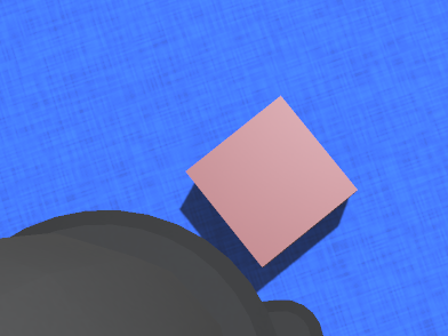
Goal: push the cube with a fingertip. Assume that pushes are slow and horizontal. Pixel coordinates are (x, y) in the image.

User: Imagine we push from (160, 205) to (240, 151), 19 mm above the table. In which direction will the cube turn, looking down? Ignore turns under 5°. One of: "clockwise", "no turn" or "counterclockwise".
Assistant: clockwise
